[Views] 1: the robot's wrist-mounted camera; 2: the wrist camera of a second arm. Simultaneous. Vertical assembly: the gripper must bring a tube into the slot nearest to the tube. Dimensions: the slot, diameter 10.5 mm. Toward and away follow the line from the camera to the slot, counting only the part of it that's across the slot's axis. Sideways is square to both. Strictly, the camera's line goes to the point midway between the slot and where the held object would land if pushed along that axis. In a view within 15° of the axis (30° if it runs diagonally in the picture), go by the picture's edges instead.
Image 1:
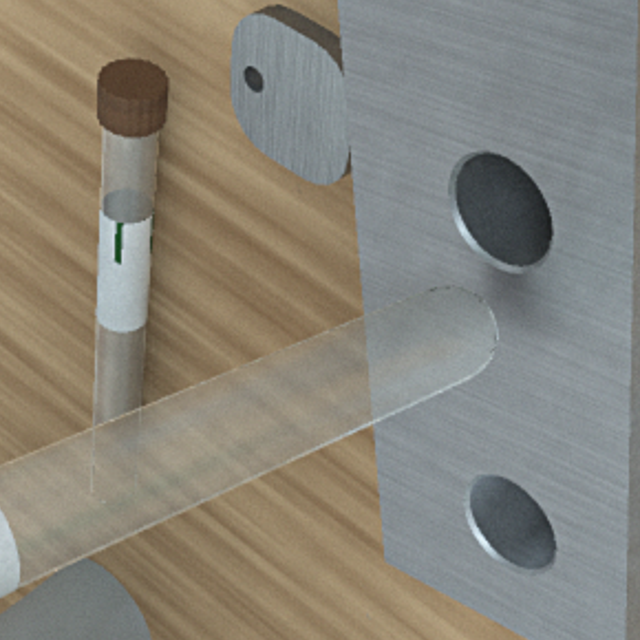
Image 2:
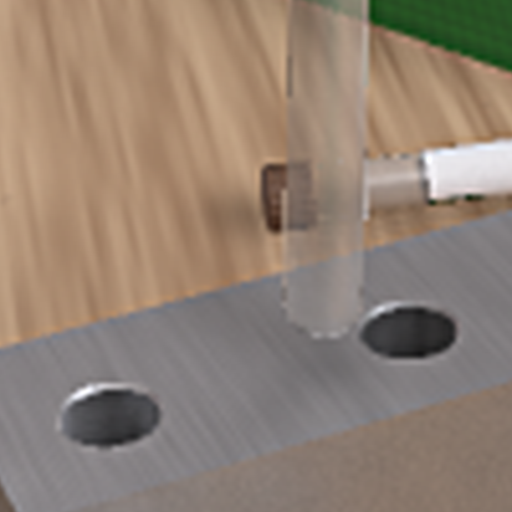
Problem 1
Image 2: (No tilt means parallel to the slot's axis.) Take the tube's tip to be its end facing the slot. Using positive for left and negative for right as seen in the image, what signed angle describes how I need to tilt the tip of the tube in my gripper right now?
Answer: -3°

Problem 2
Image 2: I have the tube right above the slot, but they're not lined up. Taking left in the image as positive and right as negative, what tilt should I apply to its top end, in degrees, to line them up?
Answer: 3°

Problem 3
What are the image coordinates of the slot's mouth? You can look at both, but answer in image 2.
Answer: (409, 329)

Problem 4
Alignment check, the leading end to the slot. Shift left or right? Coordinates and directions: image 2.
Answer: right

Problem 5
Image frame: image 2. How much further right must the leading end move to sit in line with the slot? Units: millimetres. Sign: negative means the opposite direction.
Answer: 9.3

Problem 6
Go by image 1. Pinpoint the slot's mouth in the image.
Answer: (499, 212)

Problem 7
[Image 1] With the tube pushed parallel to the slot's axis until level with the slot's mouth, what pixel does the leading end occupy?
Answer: (497, 308)

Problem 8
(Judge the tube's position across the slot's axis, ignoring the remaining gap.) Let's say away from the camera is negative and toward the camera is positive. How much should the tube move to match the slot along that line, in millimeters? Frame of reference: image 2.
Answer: -3.4 mm

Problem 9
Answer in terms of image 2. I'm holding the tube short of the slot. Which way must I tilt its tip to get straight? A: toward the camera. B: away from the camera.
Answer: B

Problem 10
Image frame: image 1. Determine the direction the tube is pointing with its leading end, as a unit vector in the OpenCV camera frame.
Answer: [0.73, -0.31, 0.61]

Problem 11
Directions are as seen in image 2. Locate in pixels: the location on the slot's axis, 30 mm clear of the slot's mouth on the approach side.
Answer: (402, 85)

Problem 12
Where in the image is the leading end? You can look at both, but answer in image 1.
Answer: (482, 319)

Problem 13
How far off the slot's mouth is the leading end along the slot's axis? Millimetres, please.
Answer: 2.1 mm

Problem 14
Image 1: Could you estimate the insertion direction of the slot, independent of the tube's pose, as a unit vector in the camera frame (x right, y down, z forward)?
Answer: [0.64, -0.45, 0.62]

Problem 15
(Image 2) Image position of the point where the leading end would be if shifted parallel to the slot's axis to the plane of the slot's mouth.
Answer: (323, 350)

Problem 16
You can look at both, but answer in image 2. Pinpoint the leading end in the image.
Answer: (323, 334)

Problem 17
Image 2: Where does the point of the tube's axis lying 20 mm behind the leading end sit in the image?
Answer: (325, 159)

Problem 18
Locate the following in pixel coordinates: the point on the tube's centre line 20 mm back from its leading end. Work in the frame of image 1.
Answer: (303, 397)

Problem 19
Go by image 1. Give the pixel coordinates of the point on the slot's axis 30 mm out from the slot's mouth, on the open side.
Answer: (246, 380)

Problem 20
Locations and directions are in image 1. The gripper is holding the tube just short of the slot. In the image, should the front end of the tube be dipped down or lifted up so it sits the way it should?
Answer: up

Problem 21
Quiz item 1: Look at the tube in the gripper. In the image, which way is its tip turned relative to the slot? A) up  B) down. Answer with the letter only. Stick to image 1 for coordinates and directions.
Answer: B

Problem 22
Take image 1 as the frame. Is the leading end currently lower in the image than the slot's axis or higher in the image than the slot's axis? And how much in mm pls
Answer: 6.7 mm lower

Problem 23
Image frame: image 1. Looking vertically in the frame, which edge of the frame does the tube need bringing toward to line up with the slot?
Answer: The top edge
